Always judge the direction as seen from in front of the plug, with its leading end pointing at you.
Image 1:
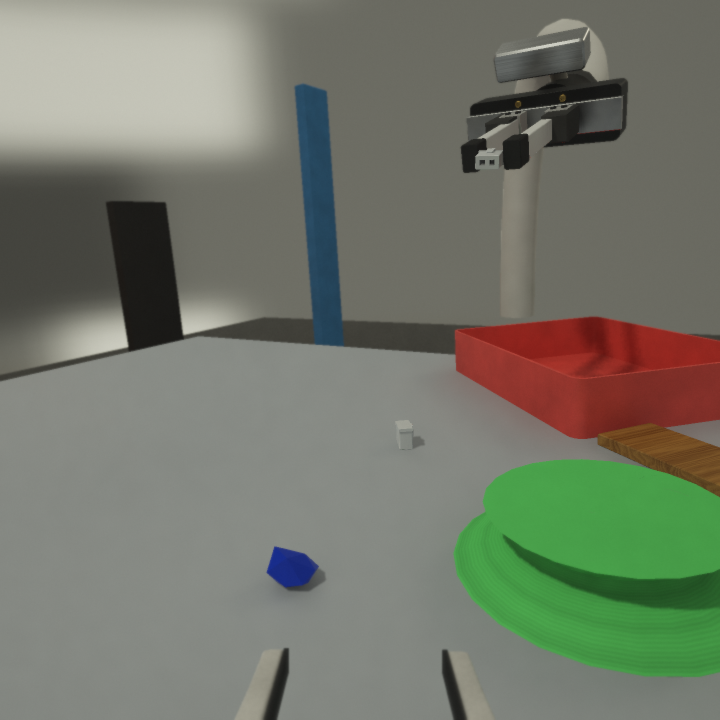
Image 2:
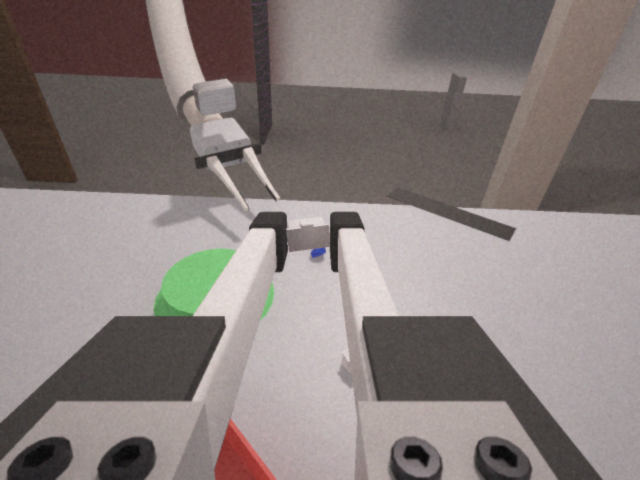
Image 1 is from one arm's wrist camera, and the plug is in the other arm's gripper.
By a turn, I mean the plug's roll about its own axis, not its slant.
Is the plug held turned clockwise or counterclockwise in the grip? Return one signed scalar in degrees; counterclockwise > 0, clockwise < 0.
-5
